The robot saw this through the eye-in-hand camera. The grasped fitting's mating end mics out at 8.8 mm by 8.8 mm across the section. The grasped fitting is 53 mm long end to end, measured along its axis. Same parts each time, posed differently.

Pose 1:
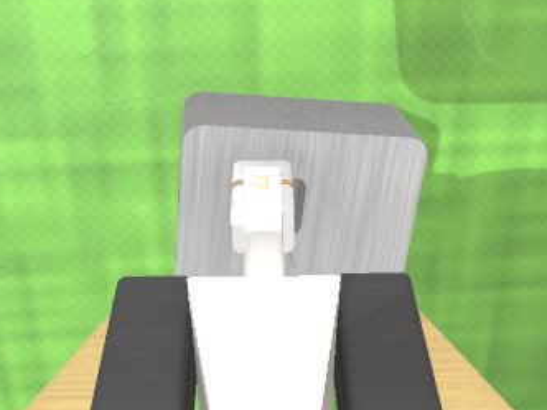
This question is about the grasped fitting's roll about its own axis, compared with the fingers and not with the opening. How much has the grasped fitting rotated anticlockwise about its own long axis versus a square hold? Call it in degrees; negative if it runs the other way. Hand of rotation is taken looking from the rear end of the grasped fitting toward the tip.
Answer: 0

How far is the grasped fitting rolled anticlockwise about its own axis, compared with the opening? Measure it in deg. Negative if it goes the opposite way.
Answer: 7

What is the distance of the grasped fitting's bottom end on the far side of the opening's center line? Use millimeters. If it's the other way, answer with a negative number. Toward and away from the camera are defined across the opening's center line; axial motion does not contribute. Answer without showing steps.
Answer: -4.9
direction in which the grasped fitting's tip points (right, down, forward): [-0.01, -0.59, 0.80]

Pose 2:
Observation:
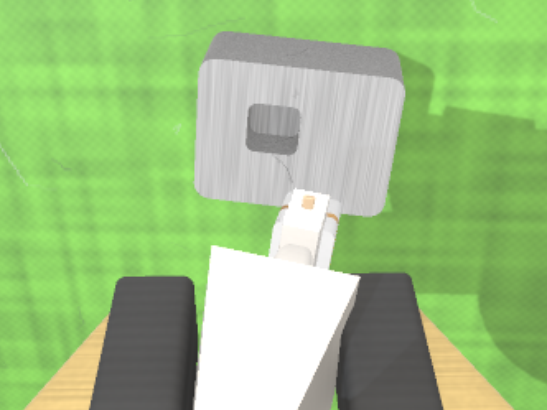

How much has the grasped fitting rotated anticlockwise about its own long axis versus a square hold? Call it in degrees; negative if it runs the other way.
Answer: -9

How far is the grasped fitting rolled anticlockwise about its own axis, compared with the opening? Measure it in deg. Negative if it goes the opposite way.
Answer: -2

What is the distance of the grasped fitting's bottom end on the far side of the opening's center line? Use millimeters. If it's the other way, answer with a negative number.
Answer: 0.3
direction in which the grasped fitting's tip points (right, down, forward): [0.18, -0.42, 0.89]

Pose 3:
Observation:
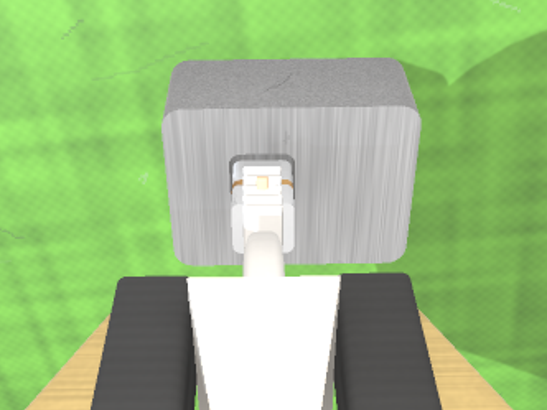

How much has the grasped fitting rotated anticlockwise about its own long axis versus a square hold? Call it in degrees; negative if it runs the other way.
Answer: 0

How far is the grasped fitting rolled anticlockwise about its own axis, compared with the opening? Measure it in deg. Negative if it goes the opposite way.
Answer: 0

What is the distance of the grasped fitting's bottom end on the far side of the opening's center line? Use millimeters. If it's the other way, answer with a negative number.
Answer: 0.0
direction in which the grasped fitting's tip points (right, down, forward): [-0.01, -0.59, 0.80]
